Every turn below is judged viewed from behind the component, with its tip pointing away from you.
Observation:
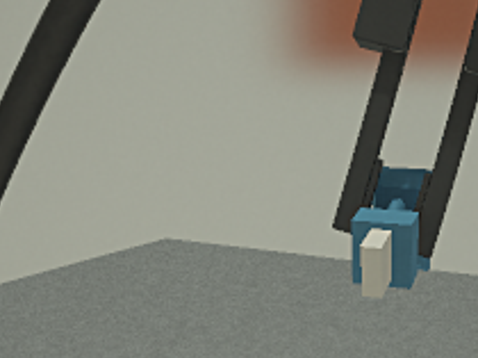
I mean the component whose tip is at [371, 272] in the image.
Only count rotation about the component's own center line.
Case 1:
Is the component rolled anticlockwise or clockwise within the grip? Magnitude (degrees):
15° clockwise
